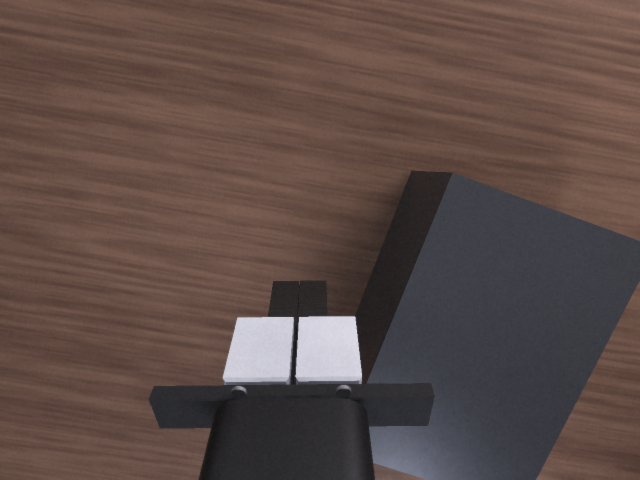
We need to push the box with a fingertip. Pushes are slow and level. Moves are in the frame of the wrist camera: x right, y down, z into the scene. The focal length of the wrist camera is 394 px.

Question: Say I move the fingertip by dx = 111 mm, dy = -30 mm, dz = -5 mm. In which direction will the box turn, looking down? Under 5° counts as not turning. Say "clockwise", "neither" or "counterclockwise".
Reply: clockwise

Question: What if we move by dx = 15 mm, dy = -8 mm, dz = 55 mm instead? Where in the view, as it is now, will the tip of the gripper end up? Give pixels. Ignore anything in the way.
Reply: [328, 264]

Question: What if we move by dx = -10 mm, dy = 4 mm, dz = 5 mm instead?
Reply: [279, 294]
